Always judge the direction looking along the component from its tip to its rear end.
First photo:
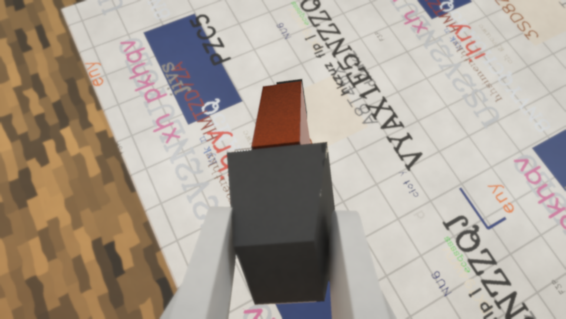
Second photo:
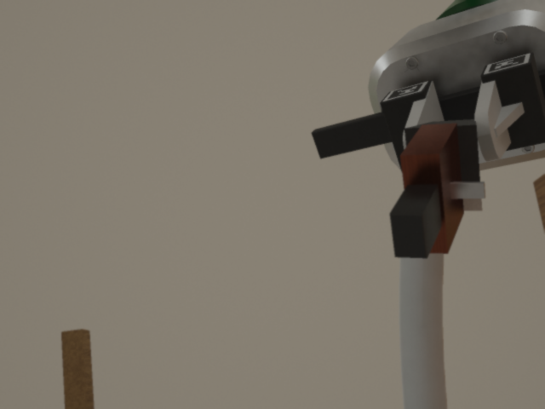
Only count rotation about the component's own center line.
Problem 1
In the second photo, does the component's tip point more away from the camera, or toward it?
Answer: toward

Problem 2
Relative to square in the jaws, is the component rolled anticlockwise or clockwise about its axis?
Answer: clockwise
